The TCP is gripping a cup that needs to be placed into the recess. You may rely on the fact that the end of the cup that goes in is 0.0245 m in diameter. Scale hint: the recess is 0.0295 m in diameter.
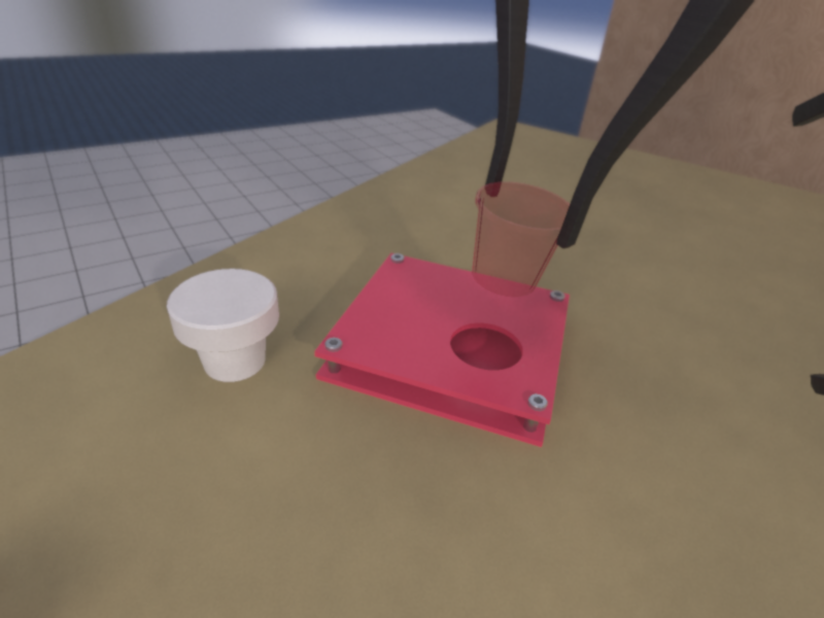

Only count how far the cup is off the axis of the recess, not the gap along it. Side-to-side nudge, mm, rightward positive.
-1 mm
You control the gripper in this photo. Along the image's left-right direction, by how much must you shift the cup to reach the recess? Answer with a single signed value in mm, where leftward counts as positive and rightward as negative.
+1 mm
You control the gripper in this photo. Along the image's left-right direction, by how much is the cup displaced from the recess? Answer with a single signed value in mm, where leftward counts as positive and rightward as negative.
-1 mm
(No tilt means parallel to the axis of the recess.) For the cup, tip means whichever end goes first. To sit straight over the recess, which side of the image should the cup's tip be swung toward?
Right
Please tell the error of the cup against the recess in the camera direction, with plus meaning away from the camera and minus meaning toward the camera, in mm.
+5 mm
